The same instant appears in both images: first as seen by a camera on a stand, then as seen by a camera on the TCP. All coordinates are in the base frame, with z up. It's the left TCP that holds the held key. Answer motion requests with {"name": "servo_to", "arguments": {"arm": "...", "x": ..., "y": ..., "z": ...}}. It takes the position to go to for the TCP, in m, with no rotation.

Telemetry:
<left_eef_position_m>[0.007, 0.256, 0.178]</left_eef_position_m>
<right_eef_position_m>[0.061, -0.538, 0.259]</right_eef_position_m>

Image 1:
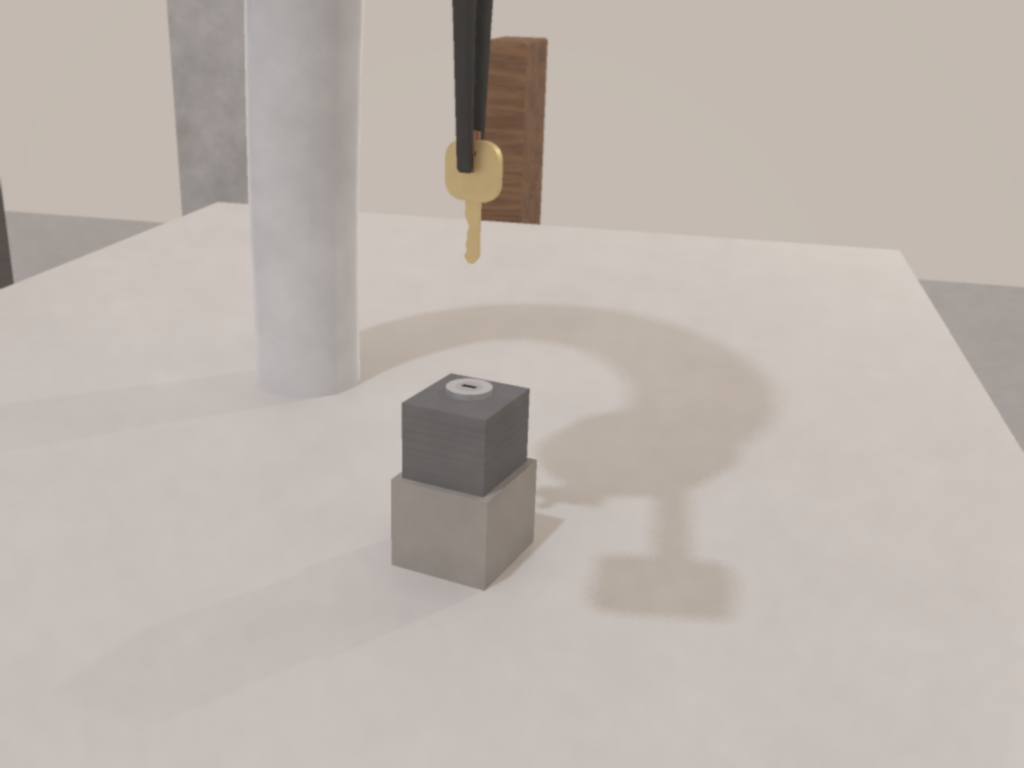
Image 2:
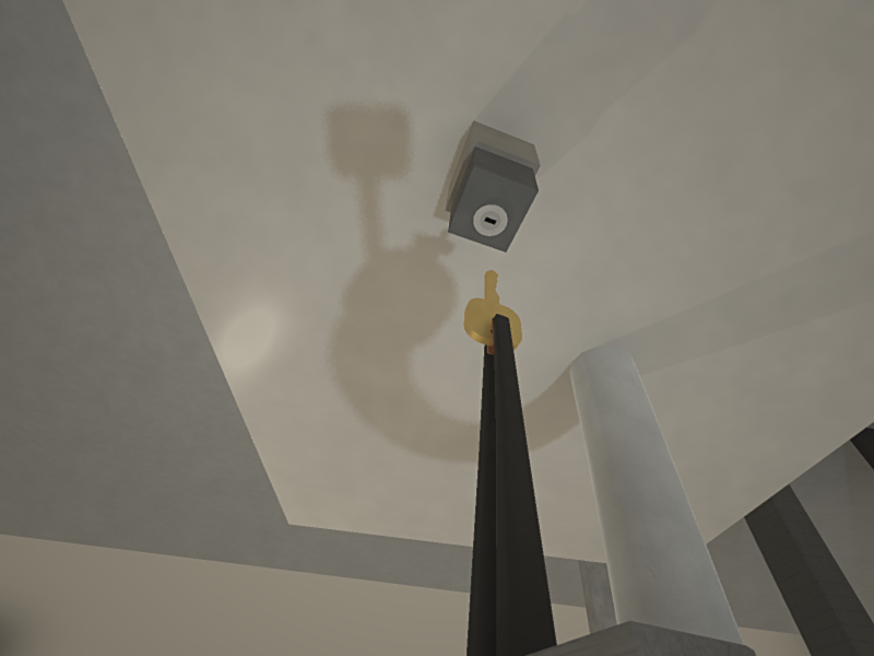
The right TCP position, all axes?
[0.061, -0.538, 0.259]
